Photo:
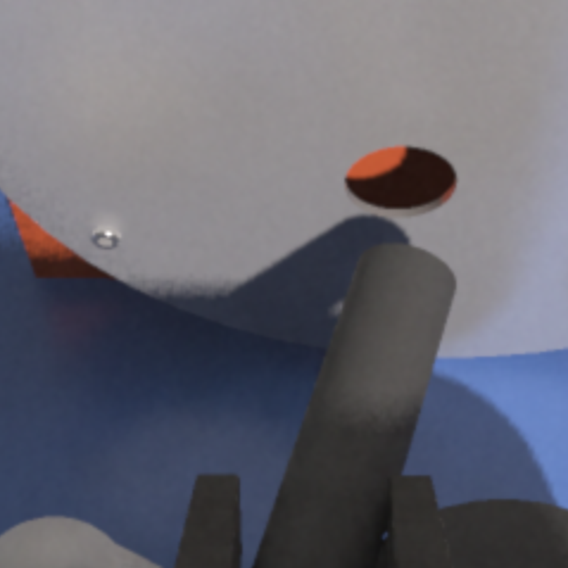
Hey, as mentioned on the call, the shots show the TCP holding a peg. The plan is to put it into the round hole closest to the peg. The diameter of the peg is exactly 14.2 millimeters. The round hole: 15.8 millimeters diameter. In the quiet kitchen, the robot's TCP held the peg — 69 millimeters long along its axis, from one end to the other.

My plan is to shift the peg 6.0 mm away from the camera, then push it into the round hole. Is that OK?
Not yet. That move goes the wrong way. Swing the peg's back end 16 degrees right and 3 degrees away from the camera, pivoting on its tip. Shift the peg 6.0 mm towards the camera. Then push it straight in.
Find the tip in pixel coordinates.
(406, 276)
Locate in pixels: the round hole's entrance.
(400, 183)
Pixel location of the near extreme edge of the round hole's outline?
(399, 146)
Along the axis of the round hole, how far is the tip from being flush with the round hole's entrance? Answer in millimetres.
11.7 mm
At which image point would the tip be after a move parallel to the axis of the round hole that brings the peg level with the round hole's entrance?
(404, 209)
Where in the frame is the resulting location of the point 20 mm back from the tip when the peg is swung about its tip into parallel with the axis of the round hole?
(410, 402)
